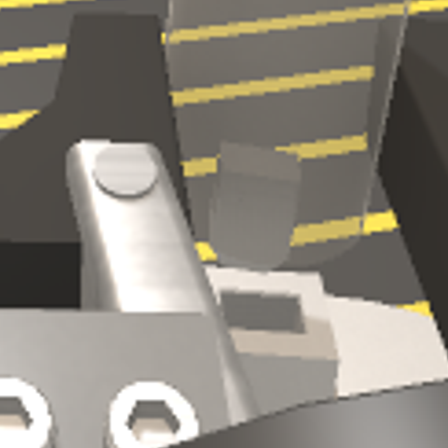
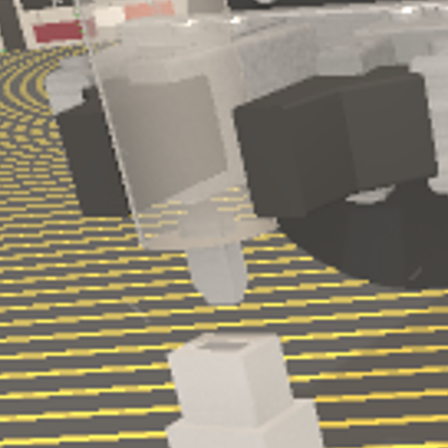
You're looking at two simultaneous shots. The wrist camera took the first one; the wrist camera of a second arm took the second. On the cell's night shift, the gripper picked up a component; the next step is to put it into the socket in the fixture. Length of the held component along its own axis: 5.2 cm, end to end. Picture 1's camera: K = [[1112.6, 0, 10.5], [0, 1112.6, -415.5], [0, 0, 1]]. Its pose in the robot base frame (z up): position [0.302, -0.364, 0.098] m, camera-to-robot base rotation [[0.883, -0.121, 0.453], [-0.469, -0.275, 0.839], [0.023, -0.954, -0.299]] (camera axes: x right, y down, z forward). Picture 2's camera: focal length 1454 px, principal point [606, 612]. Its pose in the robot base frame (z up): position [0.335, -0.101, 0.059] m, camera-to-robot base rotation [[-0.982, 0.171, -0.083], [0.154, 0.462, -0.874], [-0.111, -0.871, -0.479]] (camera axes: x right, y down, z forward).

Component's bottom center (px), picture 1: [244, 261]
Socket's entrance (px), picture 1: [262, 310]
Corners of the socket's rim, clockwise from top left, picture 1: [220, 289], [298, 295], [306, 332], [225, 326]
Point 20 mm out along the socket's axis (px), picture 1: [282, 144]
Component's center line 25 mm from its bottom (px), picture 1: [278, 49]
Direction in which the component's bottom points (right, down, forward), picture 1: [-0.05, 0.94, 0.33]
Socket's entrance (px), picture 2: [222, 344]
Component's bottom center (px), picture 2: [226, 302]
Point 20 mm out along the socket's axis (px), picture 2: [187, 200]
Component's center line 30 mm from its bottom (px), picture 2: [169, 72]
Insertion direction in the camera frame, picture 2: [0.11, 0.87, 0.48]
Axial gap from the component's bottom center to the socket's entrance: 6.1 mm
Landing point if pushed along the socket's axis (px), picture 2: [236, 345]
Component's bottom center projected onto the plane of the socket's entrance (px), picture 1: [238, 309]
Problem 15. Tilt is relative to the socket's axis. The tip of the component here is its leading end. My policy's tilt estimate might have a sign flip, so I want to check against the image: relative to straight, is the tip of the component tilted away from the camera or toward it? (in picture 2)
The tip is tilted toward the camera.
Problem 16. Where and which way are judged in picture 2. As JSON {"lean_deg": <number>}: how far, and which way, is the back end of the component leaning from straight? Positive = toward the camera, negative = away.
{"lean_deg": -2}
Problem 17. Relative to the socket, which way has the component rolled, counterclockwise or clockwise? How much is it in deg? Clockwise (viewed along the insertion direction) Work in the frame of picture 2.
Clockwise, 4 degrees
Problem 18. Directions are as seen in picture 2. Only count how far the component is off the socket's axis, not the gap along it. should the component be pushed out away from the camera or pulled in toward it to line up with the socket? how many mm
pushed out away from the camera, 1.4 mm
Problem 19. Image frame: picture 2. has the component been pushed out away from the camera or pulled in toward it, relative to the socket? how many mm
pulled in toward the camera, 1.4 mm
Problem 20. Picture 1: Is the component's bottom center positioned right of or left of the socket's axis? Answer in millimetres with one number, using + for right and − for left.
-2.2
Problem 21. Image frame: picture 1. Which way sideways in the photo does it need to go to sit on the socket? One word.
right
